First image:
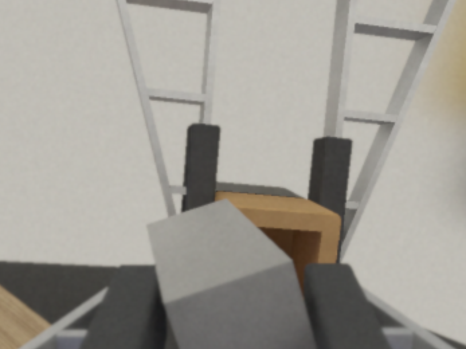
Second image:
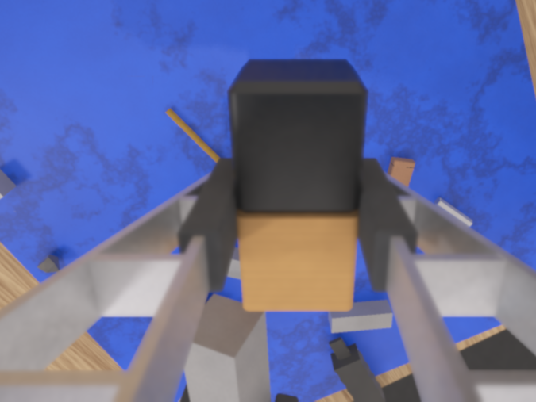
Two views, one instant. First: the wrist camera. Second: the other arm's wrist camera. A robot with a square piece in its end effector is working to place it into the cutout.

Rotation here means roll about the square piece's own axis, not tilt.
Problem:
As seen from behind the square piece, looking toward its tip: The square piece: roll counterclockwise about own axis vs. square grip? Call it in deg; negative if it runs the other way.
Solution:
16.3

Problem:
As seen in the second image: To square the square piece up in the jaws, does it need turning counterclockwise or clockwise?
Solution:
Counterclockwise

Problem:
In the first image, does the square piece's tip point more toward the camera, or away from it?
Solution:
Away
